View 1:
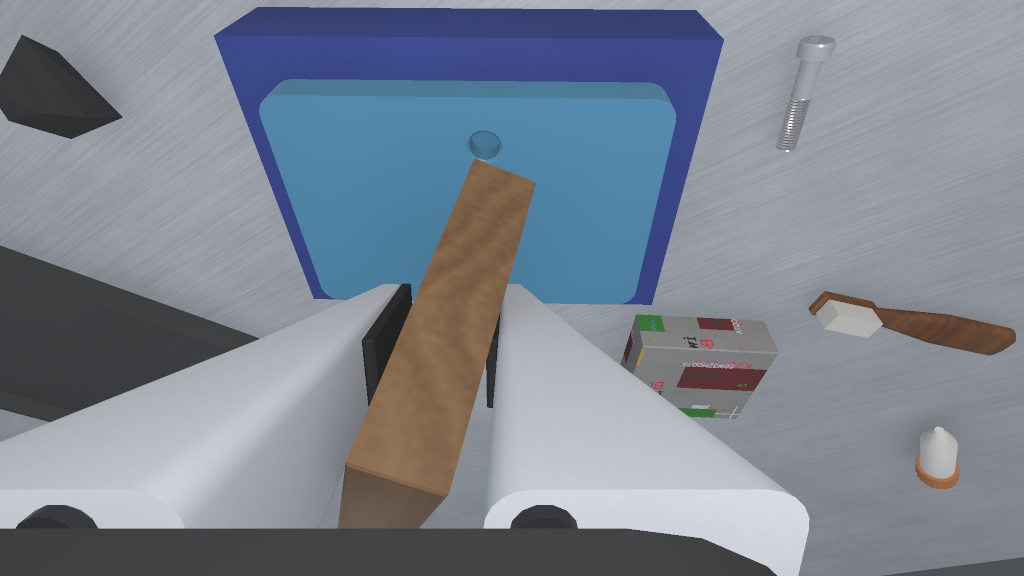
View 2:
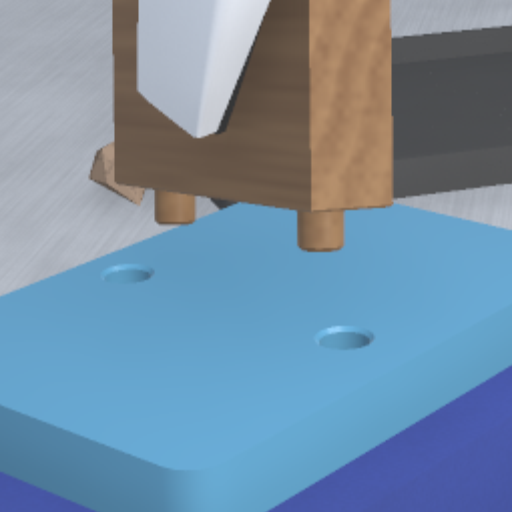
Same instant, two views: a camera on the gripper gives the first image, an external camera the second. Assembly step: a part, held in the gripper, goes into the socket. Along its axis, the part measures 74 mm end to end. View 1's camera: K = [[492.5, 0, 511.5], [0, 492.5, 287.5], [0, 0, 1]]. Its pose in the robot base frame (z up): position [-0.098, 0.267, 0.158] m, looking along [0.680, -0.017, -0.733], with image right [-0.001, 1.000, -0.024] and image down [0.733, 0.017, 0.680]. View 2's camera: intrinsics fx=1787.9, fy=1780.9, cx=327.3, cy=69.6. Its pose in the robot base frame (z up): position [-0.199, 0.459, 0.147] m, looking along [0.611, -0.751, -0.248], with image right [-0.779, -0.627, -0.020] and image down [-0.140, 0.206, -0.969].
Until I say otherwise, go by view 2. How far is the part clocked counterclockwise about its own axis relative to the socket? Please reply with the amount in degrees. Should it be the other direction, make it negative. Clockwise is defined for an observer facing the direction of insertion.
-19
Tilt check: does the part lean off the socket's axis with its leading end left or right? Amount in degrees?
Left, 1°
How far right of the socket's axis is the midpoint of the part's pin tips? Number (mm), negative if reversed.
2.4
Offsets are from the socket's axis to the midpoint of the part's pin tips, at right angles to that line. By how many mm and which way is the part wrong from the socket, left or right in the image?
2.4 mm right
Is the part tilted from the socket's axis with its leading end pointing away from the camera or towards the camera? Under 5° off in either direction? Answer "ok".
Towards
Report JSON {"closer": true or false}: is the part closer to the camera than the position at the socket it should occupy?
{"closer": false}
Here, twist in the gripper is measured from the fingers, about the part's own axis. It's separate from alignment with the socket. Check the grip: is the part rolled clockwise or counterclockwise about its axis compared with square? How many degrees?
Clockwise, 18°
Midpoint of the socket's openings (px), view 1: (487, 221)
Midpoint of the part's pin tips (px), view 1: (477, 241)
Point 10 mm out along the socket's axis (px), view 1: (485, 242)
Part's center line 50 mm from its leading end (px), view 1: (419, 405)
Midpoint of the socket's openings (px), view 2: (230, 304)
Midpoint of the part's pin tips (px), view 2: (243, 235)
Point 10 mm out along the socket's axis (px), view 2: (228, 246)
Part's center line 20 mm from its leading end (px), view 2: (241, 113)
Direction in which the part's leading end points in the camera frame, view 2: [0.01, 1.00, 0.02]
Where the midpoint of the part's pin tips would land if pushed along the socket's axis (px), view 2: (245, 302)
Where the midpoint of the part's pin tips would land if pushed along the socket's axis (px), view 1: (480, 217)
